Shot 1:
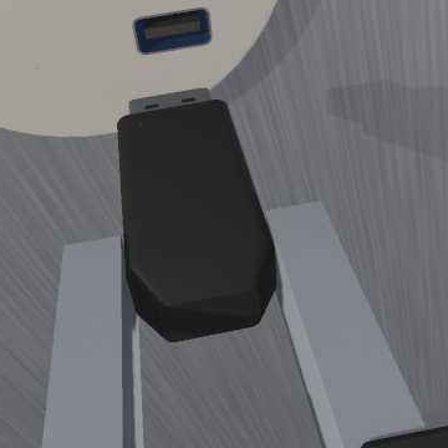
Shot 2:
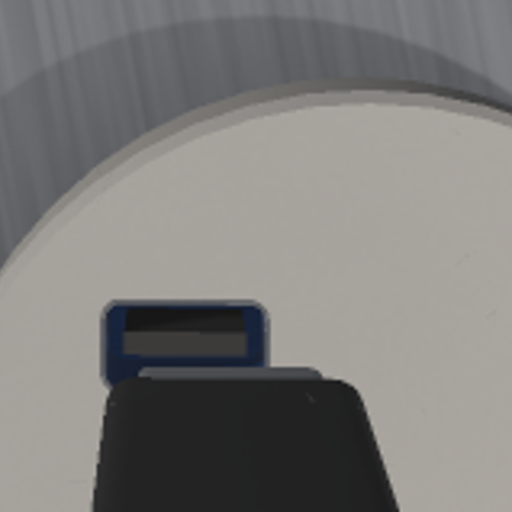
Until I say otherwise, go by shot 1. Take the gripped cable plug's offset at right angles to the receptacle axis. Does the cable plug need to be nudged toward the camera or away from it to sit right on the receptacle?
Toward it
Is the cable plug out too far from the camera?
Yes
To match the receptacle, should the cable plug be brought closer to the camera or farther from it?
Closer
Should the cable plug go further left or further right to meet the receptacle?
right
